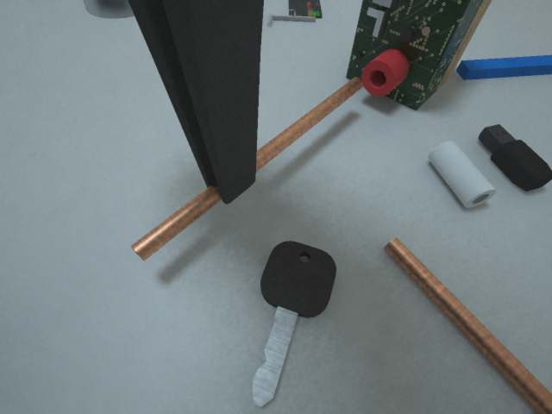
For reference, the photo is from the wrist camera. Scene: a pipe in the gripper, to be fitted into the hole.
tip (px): (356, 83)
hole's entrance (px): (377, 79)
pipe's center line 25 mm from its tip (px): (325, 108)
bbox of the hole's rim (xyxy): [369, 70, 385, 87]
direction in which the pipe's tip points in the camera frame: [0.68, -0.61, 0.41]
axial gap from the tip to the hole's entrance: 9.7 mm
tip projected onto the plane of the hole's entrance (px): (367, 74)
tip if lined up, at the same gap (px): (366, 88)

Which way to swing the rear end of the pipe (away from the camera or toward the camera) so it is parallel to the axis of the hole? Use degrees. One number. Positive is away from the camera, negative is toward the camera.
0

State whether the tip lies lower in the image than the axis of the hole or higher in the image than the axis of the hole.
higher

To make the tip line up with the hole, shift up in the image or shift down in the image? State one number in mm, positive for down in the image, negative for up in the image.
4.6

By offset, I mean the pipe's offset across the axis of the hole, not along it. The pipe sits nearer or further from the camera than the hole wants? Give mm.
Further, 2.9 mm.

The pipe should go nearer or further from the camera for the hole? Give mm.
Nearer, 2.9 mm.
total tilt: 0 deg
